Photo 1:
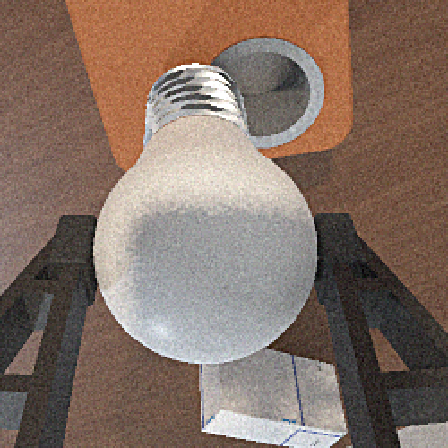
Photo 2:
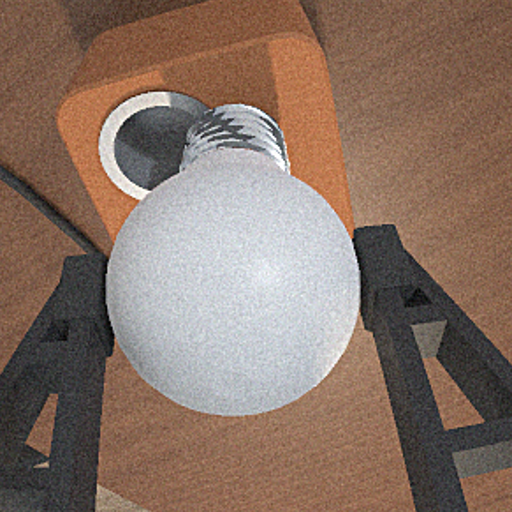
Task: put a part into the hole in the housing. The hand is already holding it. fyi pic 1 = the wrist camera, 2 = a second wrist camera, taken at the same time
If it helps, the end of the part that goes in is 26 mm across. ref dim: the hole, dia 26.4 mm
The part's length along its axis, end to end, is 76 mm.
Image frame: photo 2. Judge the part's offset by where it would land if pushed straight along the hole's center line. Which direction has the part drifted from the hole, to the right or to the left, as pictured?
It has drifted to the right.
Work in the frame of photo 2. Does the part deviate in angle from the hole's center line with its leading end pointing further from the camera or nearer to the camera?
Further
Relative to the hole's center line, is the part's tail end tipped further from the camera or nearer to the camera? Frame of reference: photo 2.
Nearer
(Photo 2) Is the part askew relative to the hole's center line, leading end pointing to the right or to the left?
Right
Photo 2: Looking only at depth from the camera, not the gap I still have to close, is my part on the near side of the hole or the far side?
It's on the near side.
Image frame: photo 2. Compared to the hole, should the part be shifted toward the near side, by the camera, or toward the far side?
Toward the far side, 3.4 mm.
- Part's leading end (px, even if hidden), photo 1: (194, 102)
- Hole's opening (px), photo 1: (262, 95)
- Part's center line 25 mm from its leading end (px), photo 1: (198, 159)
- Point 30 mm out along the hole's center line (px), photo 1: (276, 157)
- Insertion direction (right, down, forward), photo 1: [-0.04, -0.66, 0.75]
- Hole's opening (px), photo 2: (163, 151)
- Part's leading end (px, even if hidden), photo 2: (235, 148)
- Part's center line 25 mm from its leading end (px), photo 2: (234, 200)
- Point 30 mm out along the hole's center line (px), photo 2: (153, 223)
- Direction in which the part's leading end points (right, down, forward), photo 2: [-0.01, -0.57, 0.82]
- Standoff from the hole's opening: 2.4 mm
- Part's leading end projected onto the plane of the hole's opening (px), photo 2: (234, 143)
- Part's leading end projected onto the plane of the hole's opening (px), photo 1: (194, 97)
